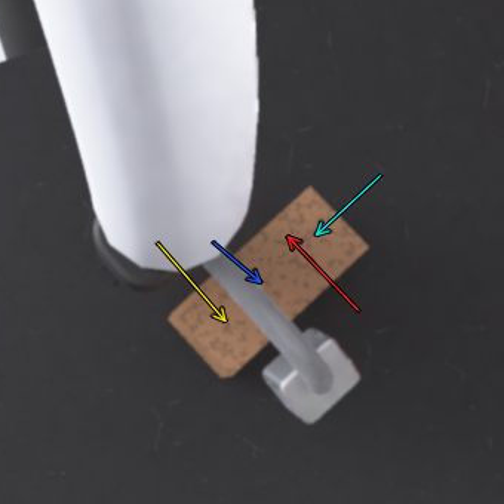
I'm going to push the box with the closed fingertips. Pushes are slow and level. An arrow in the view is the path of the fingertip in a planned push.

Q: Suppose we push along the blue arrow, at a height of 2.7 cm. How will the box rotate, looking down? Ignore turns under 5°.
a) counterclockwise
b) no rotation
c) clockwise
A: b
